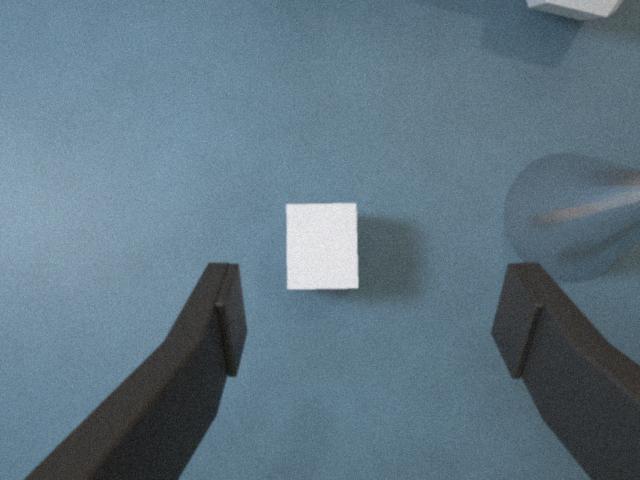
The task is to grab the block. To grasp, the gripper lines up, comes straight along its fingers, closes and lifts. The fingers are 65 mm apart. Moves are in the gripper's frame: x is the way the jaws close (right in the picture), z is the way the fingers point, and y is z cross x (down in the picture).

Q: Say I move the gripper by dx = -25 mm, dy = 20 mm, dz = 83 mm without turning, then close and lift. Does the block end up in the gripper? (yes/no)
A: yes
